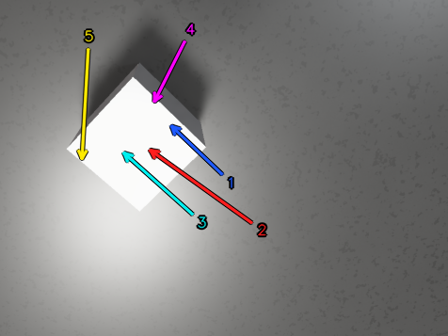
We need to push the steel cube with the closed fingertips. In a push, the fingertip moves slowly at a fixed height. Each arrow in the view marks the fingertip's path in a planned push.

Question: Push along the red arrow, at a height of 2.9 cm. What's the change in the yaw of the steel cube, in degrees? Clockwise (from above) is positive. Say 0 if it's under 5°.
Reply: 0
